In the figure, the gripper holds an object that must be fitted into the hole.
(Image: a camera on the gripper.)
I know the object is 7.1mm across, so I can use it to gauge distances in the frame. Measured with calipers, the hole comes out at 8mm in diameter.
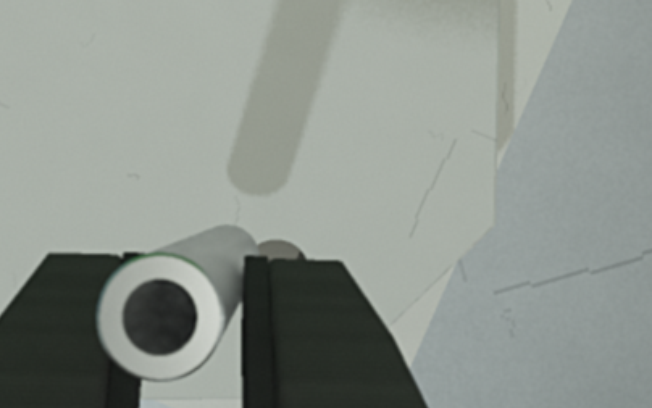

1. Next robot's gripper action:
Swing the object's back end 2 degrees to the right and 14 degrees away from the viewer, pivoting on its tip. Move the object 5.2 mm to the right and 6.5 mm away from the viewer. Then slide it straight in.
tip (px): (226, 257)
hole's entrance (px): (275, 272)
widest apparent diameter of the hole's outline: 69 px
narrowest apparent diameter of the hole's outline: 66 px
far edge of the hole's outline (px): (280, 305)
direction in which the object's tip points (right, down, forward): [0.05, 0.13, 0.99]
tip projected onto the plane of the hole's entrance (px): (224, 224)
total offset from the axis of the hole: 8.3 mm
